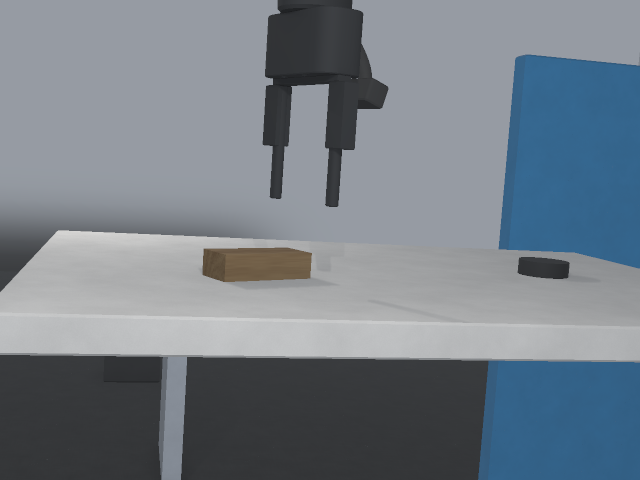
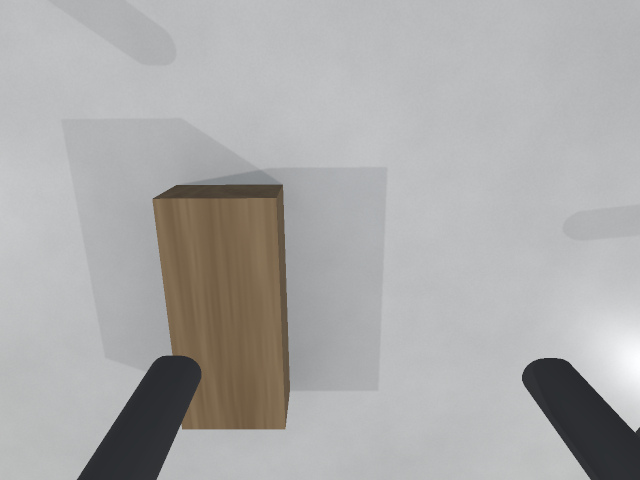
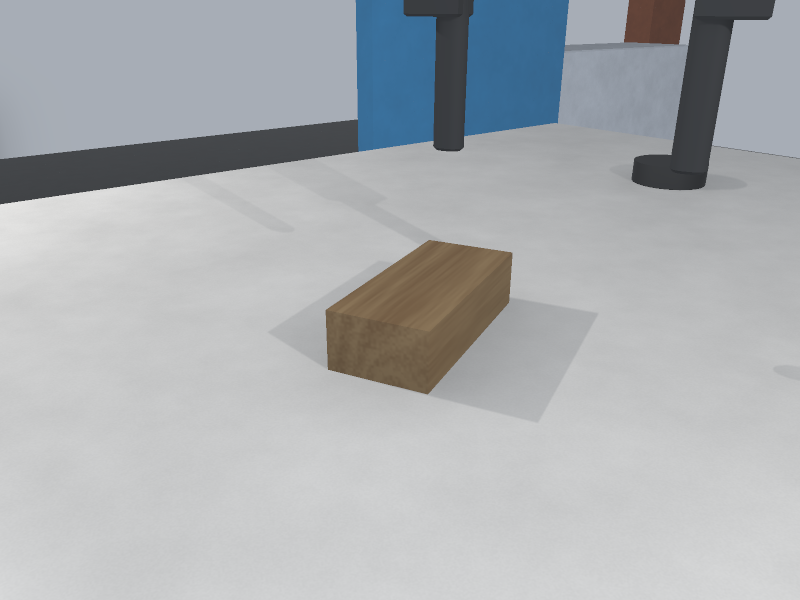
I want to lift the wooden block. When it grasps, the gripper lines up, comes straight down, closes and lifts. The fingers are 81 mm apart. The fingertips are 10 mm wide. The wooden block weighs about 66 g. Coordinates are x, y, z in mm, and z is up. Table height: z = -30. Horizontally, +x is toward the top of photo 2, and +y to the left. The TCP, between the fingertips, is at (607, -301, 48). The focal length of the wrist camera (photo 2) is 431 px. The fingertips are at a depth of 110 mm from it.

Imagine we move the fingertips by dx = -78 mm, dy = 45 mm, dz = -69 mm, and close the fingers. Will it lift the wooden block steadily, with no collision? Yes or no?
No
